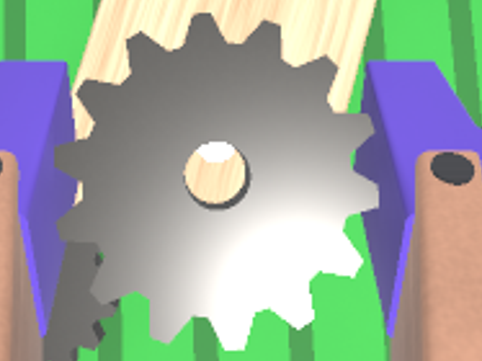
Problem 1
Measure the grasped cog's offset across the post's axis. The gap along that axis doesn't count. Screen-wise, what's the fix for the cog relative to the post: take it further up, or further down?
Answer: Take it further up on the screen.
